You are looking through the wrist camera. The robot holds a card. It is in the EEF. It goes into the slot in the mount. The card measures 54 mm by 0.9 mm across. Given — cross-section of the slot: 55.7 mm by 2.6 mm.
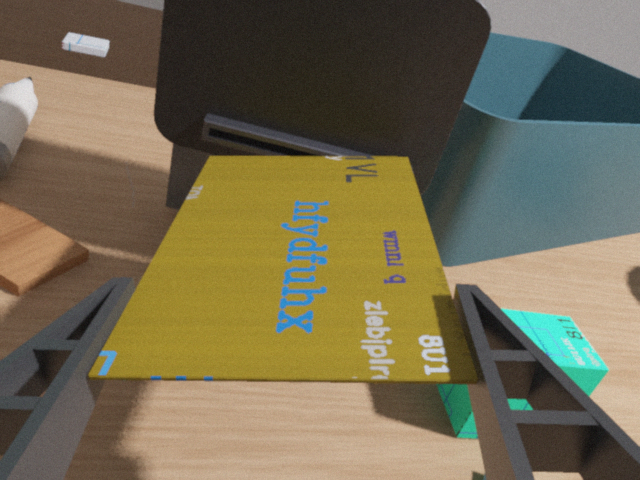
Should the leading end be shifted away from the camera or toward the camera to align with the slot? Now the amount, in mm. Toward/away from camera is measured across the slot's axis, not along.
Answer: Away, 0.6 mm

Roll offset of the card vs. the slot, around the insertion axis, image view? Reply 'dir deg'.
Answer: ccw 15

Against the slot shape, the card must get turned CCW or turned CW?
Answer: CW

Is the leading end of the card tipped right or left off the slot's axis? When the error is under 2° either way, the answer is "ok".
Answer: ok

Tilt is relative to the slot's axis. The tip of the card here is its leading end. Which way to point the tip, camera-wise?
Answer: Toward the camera.
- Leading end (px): x=308, y=157
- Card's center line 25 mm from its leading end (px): x=304, y=195
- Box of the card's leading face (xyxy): [215, 155, 402, 159]
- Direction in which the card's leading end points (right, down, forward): [0.02, -0.50, 0.87]
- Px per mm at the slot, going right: 3.6
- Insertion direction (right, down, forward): [0.03, -0.54, 0.84]
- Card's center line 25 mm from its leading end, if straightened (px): x=302, y=200
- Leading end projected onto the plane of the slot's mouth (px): x=308, y=155
